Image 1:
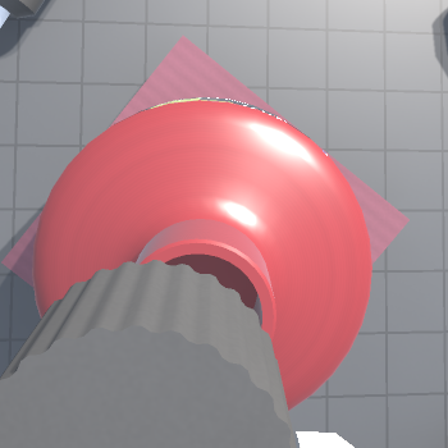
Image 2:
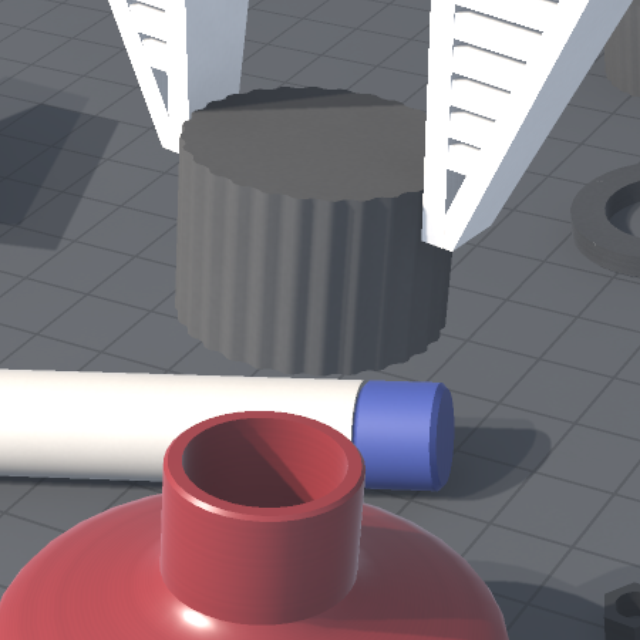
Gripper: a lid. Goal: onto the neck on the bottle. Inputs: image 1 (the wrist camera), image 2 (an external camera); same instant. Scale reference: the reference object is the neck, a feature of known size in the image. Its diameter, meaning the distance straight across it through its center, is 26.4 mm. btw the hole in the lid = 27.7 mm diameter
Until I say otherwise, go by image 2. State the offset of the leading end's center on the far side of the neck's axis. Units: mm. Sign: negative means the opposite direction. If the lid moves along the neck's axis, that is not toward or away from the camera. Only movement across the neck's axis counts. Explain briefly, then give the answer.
Image 2: leading end at x=311, y=308, neck at x=265, y=461
Image 1: leading end at x=151, y=386, neck at x=197, y=317
Let g be the gap along the axis, d the offset away from image 2's camera, and s the offset to the right in image 2
s ≈ 4.7 mm
In image 2 it looks 19.4 mm out along the axis: 0.84 g + 0.55 d - 0.01 s = 19.4
In image 1 it looks -5.2 mm across the axis (right is positive): 0.6 d - 0.8 s = -5.2
Solving: g = 24.7 mm, d = -2.4 mm
Answer: -2.4

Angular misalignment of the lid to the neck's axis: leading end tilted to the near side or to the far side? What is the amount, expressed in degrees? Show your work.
If it were straight, the lid would be seen about 61° from end-on
It's seen about 62° from end-on
Its back end leans 62 - 61 = 1° to the far side, so its leading end points to the near side
Answer: Near side, 1°

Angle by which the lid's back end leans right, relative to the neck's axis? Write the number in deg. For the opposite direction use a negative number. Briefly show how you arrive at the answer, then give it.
Leading end at x=311, y=308
20 mm back along its center line: x=320, y=164
If it were straight, that would be at x=321, y=164
The difference has a component of 0.9 px left
At about 8.34 px/mm, that's 0.9 / 8.34 = 0.1 mm
Its back end leans asin(0.1 / 20) = 0° that way
Answer: 0

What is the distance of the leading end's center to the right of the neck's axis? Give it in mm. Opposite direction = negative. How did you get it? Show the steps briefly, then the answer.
Leading end at x=311, y=308, neck at x=265, y=461
Gap along the axis ≈ 24.7 mm
Pushed straight on, it lands at x=300, y=472
Its miss has a component of 36.0 px right
Scale that way ≈ 7.7 px/mm
Offset = 36.0 / 7.7 = 4.7 mm
Answer: 4.7

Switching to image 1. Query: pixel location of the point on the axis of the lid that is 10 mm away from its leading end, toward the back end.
x=143, y=425

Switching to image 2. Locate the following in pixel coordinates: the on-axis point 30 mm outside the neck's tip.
x=277, y=260

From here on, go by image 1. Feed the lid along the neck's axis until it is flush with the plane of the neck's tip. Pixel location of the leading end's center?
x=166, y=320
